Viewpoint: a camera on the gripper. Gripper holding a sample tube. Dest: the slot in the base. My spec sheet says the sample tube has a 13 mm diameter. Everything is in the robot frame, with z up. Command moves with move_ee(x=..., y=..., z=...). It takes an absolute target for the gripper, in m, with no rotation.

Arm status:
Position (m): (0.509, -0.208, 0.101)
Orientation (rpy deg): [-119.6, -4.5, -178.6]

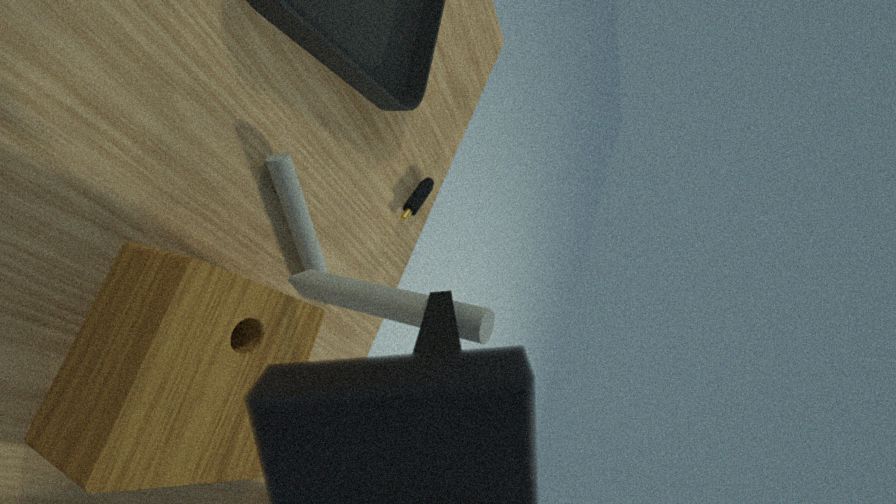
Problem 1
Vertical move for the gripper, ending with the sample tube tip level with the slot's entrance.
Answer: move_ee(x=0.509, y=-0.208, z=0.101)
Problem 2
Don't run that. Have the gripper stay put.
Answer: move_ee(x=0.509, y=-0.208, z=0.101)
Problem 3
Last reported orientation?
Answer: [-119.6, -4.5, -178.6]
